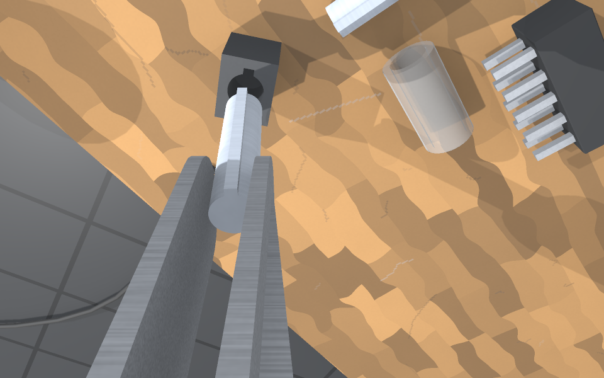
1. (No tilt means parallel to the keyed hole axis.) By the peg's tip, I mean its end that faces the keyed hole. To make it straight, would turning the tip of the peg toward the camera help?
No
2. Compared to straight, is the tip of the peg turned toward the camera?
Yes
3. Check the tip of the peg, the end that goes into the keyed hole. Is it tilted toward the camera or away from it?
Toward the camera
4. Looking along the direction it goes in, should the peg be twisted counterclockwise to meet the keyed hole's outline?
No.
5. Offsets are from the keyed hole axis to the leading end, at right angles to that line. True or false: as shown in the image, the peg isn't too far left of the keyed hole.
True
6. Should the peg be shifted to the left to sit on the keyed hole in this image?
Yes
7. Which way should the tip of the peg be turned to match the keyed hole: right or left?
Right
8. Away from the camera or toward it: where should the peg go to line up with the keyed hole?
Toward it
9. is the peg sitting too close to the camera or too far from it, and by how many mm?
too far from the camera, 2.4 mm
